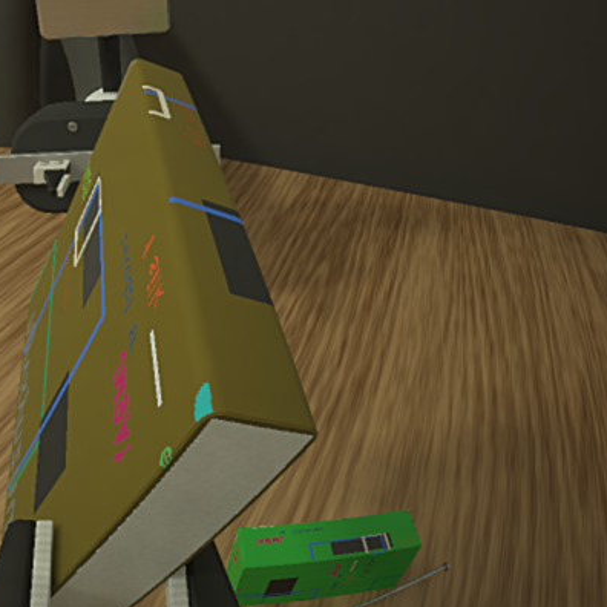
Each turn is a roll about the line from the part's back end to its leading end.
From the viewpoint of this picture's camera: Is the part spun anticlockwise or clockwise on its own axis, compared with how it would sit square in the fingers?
clockwise
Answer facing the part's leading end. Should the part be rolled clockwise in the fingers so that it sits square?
yes
